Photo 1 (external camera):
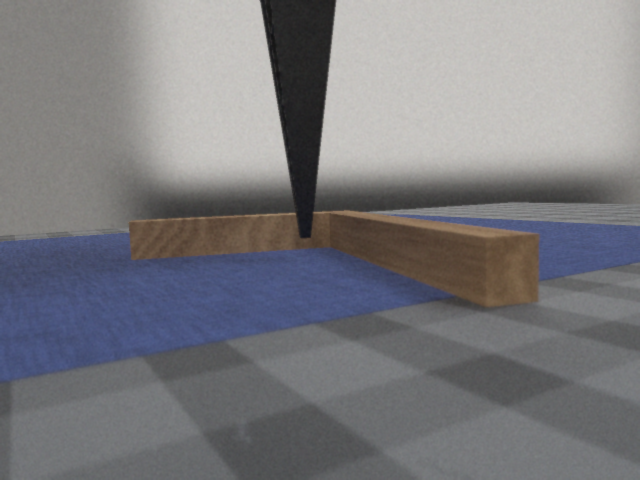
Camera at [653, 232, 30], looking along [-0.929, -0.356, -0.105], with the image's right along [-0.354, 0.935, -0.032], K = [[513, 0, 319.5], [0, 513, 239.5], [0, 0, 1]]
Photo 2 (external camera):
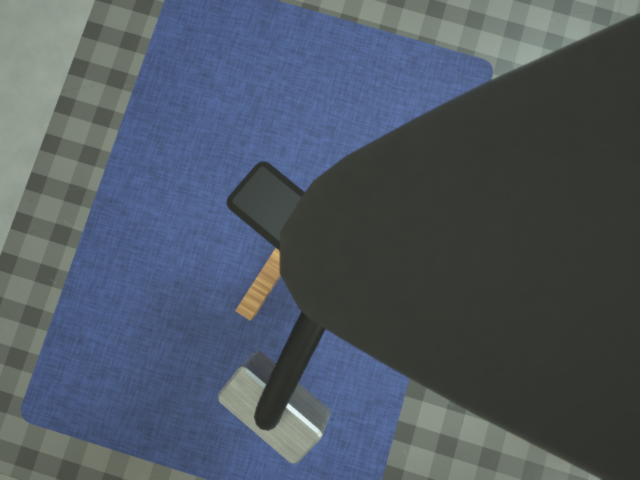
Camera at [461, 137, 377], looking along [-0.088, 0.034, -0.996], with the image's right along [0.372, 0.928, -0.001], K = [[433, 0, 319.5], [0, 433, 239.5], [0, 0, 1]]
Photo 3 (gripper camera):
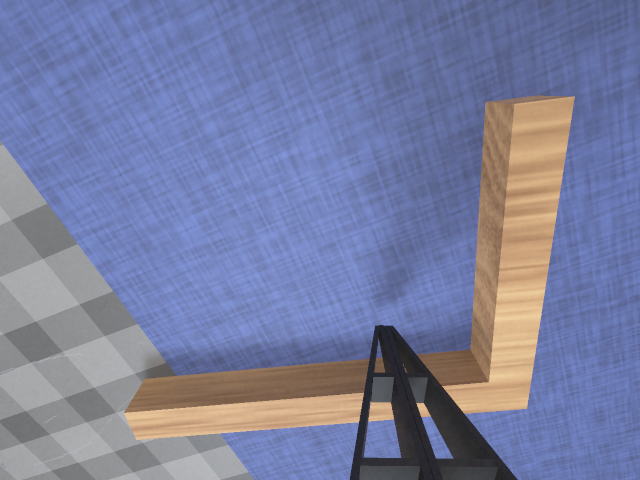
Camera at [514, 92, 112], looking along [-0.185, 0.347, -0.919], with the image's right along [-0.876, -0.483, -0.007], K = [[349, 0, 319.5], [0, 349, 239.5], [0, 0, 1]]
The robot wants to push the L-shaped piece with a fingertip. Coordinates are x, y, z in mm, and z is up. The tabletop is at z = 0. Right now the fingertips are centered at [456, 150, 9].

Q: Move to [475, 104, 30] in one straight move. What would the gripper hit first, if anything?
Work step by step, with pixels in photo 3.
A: Path of the gripper's tip: [383, 330] to [435, 220]
Height above the table: 9 mm to 30 mm
Nothing is in the way.
Answer: Nothing
